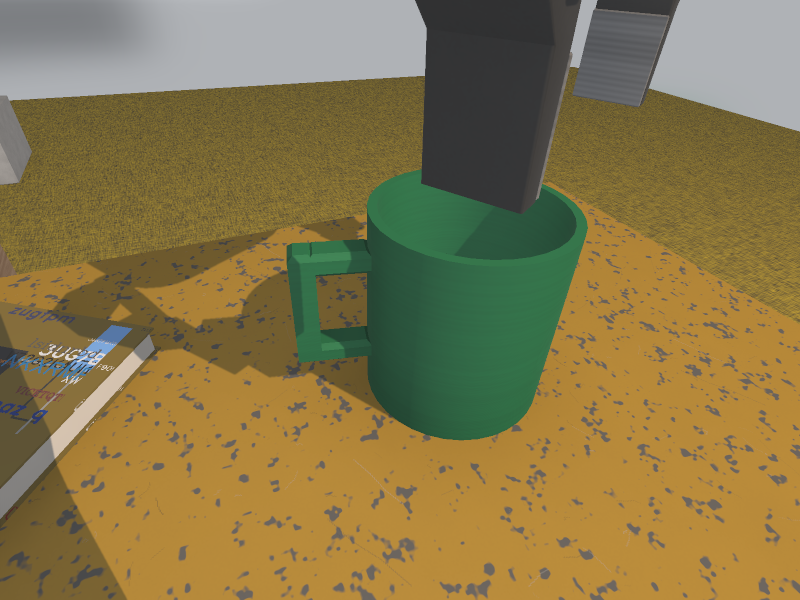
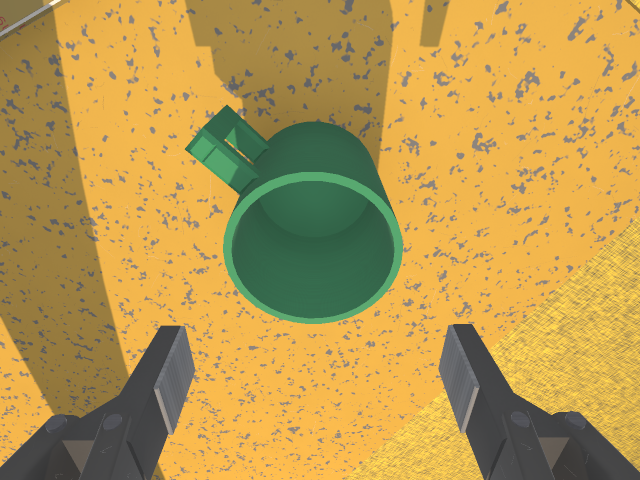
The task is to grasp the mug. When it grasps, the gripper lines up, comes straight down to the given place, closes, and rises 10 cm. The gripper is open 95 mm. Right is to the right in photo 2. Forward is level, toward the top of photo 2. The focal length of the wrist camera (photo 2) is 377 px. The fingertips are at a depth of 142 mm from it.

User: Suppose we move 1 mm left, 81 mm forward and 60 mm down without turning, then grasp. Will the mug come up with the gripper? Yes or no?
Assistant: No

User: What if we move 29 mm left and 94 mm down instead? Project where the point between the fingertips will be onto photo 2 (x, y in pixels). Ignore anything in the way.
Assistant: (267, 228)

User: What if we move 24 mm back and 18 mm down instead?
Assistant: (317, 356)

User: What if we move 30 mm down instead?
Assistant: (317, 297)
